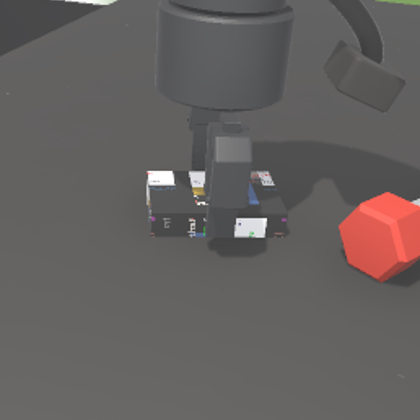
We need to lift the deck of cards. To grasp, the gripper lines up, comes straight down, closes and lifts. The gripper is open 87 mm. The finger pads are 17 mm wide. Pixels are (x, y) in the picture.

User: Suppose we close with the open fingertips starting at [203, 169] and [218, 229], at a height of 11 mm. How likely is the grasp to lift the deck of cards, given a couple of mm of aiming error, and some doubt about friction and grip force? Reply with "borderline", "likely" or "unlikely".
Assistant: likely
